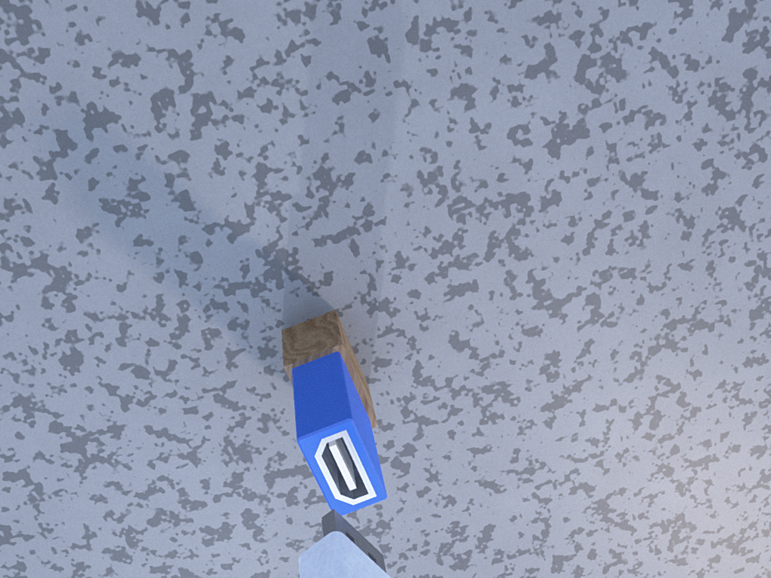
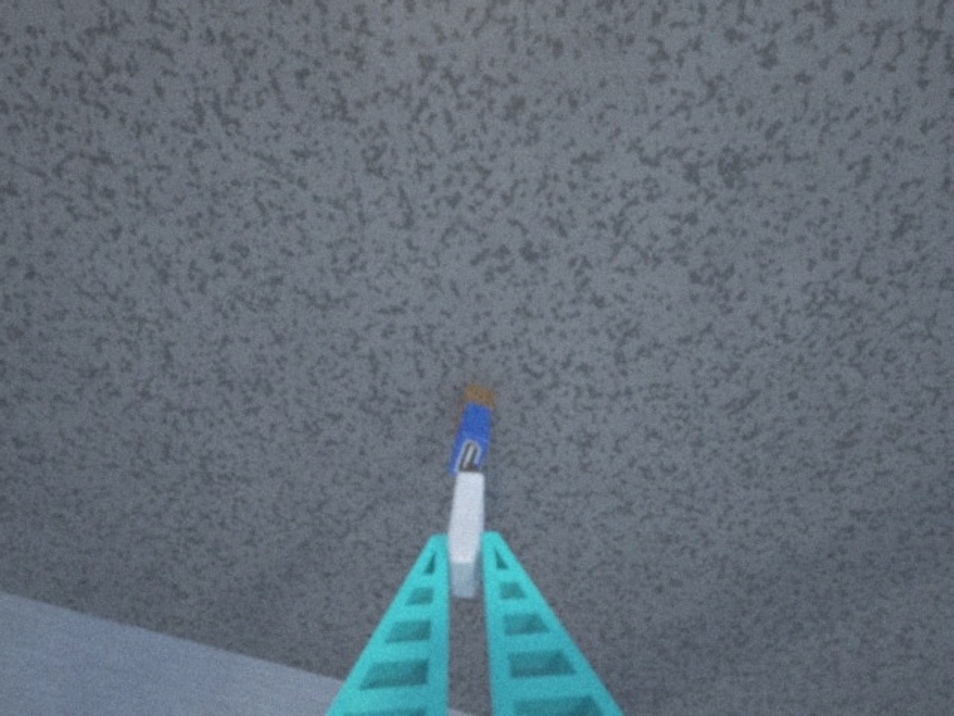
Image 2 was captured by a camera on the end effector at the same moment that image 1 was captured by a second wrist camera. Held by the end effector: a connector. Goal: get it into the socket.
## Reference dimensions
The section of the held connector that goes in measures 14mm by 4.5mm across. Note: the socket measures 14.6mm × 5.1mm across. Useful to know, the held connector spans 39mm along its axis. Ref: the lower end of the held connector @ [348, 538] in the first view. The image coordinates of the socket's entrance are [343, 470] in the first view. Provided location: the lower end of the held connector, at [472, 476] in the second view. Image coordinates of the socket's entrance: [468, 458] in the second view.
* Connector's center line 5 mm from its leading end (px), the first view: [351, 558]
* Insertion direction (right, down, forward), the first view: [-0.14, -0.41, 0.90]
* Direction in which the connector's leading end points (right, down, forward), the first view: [-0.13, -0.38, 0.91]
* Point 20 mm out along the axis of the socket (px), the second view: [464, 493]
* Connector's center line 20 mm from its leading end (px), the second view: [468, 520]
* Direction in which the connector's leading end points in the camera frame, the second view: [0.06, -0.39, 0.92]
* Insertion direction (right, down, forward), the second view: [0.05, -0.36, 0.93]
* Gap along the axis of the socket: 14.4 mm
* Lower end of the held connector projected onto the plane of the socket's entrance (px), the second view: [474, 452]
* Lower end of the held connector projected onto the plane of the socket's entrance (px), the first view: [341, 486]
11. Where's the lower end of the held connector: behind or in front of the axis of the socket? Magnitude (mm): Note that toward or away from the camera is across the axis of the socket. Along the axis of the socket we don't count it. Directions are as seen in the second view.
2.9 mm in front
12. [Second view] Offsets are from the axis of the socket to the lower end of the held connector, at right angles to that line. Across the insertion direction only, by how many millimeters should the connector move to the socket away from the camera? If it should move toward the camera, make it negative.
+2.9 mm
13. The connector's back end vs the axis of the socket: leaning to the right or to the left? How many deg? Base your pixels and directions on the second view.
0°
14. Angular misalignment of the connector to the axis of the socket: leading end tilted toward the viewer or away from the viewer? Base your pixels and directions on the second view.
Toward
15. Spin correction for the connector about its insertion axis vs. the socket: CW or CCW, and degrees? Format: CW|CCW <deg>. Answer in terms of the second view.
CW 18
